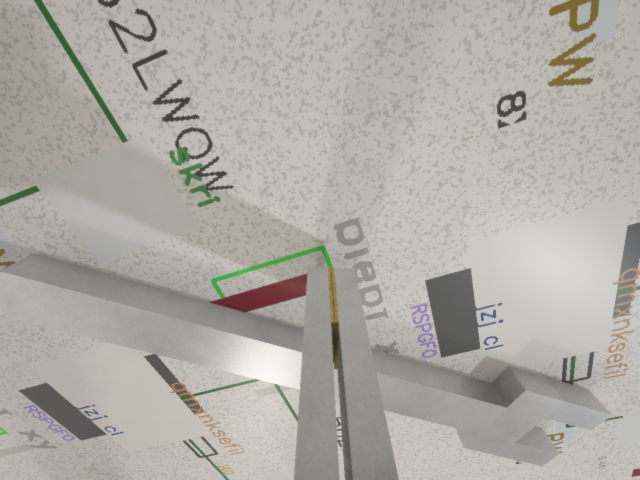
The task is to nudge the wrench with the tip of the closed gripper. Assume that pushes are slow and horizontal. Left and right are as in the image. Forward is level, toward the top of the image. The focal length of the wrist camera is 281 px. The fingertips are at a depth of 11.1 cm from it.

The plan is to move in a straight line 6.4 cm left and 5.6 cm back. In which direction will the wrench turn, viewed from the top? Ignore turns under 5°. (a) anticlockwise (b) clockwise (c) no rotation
a
